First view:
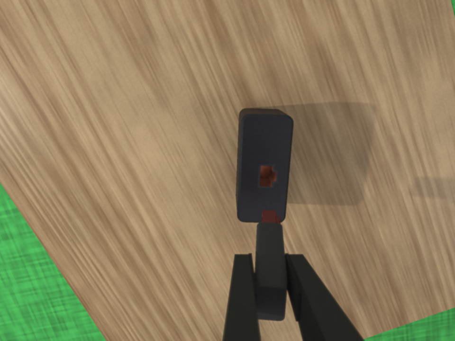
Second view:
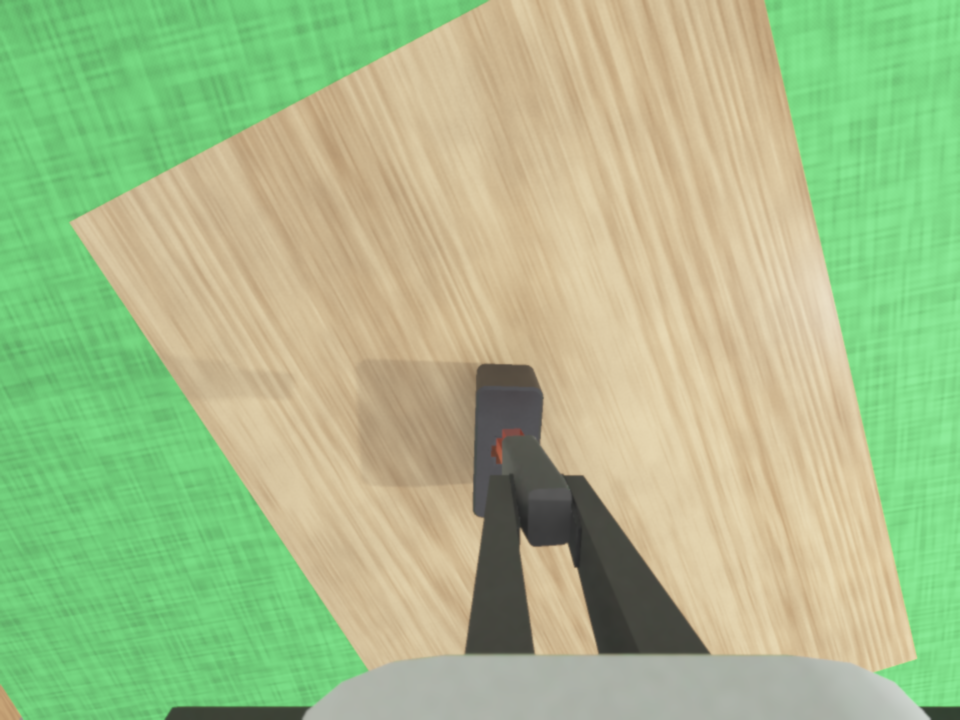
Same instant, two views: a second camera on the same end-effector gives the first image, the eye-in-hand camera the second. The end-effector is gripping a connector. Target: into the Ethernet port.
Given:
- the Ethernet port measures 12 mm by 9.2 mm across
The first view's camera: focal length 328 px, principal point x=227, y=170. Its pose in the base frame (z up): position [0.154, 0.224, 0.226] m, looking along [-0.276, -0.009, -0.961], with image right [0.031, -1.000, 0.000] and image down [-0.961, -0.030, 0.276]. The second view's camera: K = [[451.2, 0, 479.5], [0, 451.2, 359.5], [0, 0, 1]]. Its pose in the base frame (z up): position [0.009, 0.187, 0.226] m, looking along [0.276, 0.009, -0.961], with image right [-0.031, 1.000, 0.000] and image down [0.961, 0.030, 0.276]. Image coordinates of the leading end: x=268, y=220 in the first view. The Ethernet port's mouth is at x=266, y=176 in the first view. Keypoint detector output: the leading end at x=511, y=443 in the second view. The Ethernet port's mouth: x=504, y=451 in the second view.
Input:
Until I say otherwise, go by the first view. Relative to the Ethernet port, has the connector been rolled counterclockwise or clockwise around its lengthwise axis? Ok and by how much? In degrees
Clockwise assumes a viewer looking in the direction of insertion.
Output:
Counterclockwise, 2 degrees
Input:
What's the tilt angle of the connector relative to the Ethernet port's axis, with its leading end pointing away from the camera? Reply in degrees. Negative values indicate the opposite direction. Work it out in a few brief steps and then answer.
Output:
If it were straight, the connector would be seen about 26° from end-on
It's seen about 32° from end-on
Its back end leans 32 - 26 = 6° away from the camera, so its leading end points towards the camera
Answer: -6
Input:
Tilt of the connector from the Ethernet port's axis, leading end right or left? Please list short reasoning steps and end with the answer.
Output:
Leading end at x=268, y=220
50 mm back along its center line: x=269, y=292
If it were straight, that would be at x=285, y=278
The difference has a component of 19.4 px left
At about 2.75 px/mm, that's 19.4 / 2.75 = 7.1 mm
Its back end leans asin(7.1 / 50) = 8° that way, so its leading end points right
Answer: Right
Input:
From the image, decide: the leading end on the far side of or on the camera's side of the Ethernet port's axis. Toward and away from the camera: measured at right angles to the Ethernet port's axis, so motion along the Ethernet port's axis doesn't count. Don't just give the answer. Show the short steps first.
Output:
The first view: leading end at x=268, y=220, Ethernet port at x=266, y=176
The second view: leading end at x=511, y=443, Ethernet port at x=504, y=451
Let g be the gap along the axis, d the offset away from the first view's camera, and s the offset to the right in the first view
s ≈ -6.1 mm
In the first view it looks 21.1 mm out along the axis: 0.31 g + 0.95 d + 0.05 s = 21.1
In the second view it looks -2.6 mm out along the axis: 0.46 g - 0.87 d + 0.19 s = -2.6
Solving: g = 24.4 mm, d = 14.6 mm
Answer: Far side
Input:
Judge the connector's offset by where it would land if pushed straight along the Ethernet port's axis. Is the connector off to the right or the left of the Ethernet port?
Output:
It's off to the left.
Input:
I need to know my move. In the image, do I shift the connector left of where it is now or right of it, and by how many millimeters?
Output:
Right of it, 6.1 mm
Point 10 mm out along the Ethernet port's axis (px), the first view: x=268, y=181
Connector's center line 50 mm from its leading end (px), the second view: x=544, y=507
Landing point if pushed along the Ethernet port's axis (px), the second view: x=507, y=417
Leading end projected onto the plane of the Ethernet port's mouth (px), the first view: x=263, y=202
